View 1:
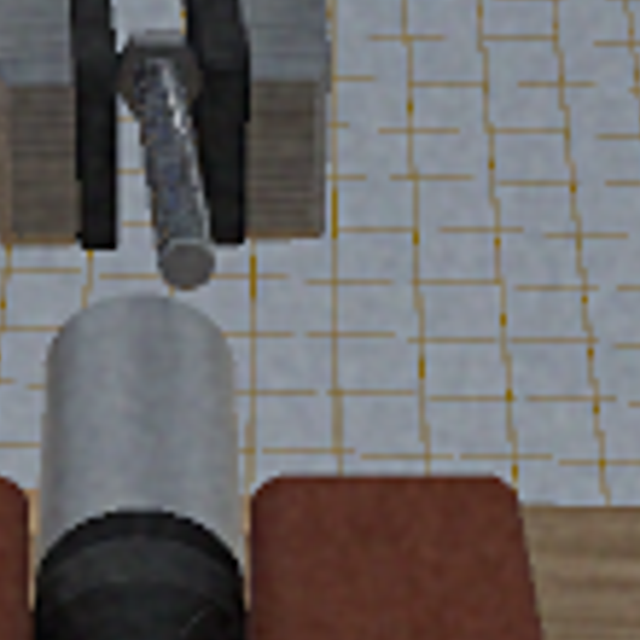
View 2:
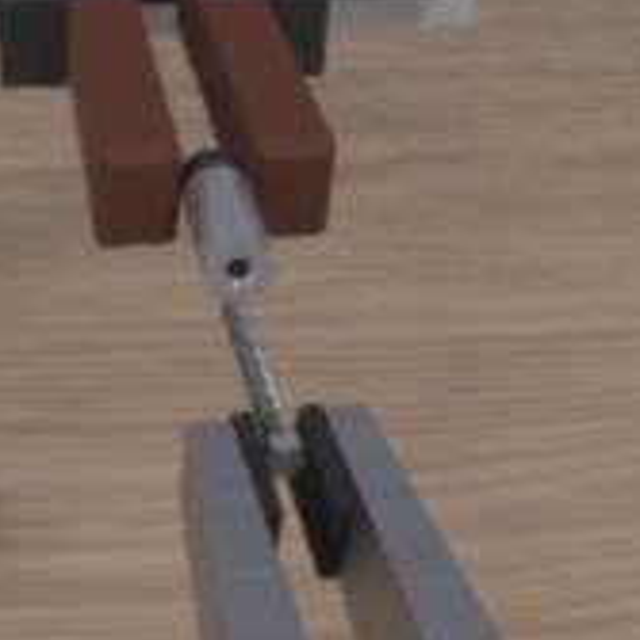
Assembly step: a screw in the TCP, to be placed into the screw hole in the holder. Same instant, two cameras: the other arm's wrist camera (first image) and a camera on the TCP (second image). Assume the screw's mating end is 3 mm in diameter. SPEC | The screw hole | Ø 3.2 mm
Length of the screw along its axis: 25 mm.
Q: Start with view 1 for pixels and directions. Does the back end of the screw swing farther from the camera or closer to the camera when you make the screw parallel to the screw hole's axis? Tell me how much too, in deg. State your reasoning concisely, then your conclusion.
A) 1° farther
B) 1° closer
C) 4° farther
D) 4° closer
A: Leading end at (186, 266)
20 mm back along its center line: (161, 103)
If it were straight, that would be at (182, 78)
The difference has a component of 23.5 px farther from the camera
At about 15.95 px/mm, that's 23.5 / 15.95 = 1.5 mm
Its back end leans asin(1.5 / 20) = 4° that way, so its leading end points closer to the camera
=> D

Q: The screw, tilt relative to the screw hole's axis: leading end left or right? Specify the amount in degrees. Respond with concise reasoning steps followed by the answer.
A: Leading end at (186, 266)
20 mm back along its center line: (161, 103)
If it were straight, that would be at (182, 78)
The difference has a component of 20.4 px left
At about 17.71 px/mm, that's 20.4 / 17.71 = 1.2 mm
Its back end leans asin(1.2 / 20) = 3° that way, so its leading end points right
=> 3° right

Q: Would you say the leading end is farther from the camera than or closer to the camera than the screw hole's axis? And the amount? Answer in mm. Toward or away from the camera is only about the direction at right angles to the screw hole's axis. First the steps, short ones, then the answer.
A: View 1: leading end at (186, 266), screw hole at (139, 374)
View 2: leading end at (232, 305), screw hole at (239, 272)
Let g be the gap along the axis, d the offset away from view 1's camera, and s the offset to the right in view 1
s ≈ 2.4 mm
In view 1 it looks 5.5 mm out along the axis: 0.56 g - 0.83 d + 0.01 s = 5.5
In view 2 it looks 3.5 mm out along the axis: 0.6 g + 0.76 d - 0.25 s = 3.5
Solving: g = 8.2 mm, d = -1.1 mm
=> 1.1 mm closer
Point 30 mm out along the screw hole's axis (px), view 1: (139, 80)
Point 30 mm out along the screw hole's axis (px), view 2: (288, 437)
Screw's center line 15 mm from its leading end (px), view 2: (262, 395)
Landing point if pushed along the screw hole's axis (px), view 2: (220, 265)
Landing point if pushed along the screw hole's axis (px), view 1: (189, 354)

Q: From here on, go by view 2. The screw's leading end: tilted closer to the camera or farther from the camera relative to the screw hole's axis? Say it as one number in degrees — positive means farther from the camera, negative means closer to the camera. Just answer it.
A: -5

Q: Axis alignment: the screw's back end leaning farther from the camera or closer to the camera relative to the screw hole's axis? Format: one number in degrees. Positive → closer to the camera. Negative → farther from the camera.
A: -5

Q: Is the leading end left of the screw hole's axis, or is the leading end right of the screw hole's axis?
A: Left

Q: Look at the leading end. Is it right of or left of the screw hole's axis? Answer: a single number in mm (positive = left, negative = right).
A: 2.0
